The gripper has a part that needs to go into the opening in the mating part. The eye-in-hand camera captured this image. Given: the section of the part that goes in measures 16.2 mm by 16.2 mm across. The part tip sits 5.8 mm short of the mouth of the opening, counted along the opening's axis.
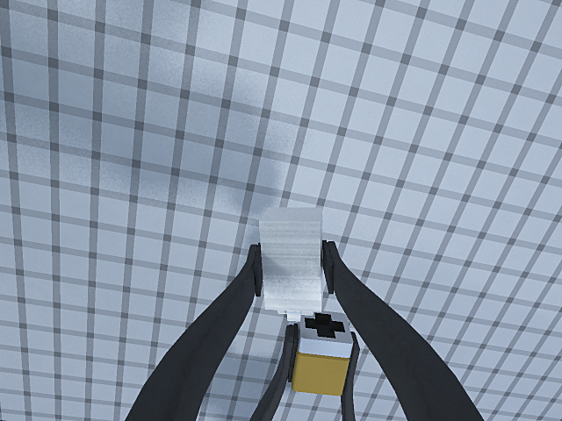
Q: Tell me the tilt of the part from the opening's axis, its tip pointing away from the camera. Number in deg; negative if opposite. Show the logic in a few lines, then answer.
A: If it were straight, the part would be seen about 58° from end-on
It's seen about 57° from end-on
Its back end leans 58 - 57 = 1° toward the camera, so its tip points away from the camera
So: 1
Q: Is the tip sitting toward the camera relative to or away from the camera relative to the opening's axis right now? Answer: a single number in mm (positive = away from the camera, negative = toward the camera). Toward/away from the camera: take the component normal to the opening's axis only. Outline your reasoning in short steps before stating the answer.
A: Tip at (296, 311), opening at (324, 324)
Gap along the axis ≈ 5.8 mm
Pushed straight in, it lands at (294, 321)
Its miss has a component of 3.4 px toward the camera
Scale that way ≈ 1.25 px/mm
Offset = 3.4 / 1.25 = 2.7 mm
So: -2.7
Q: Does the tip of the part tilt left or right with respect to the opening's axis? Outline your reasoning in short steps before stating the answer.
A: Tip at (296, 311)
30 mm back along its center line: (293, 250)
If it were straight, that would be at (305, 251)
The difference has a component of 11.7 px left
At about 2.31 px/mm, that's 11.7 / 2.31 = 5.1 mm
Its back end leans asin(5.1 / 30) = 10° that way, so its tip points right
So: right
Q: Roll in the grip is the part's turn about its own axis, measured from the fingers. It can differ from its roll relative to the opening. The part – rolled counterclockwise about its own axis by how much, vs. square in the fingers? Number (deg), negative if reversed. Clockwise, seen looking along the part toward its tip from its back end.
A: -8
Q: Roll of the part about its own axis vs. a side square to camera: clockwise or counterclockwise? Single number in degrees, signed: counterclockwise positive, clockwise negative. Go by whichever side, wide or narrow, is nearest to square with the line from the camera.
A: -8
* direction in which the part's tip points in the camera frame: [0.04, 0.96, 0.29]
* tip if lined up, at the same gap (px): (326, 314)
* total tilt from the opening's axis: 10°
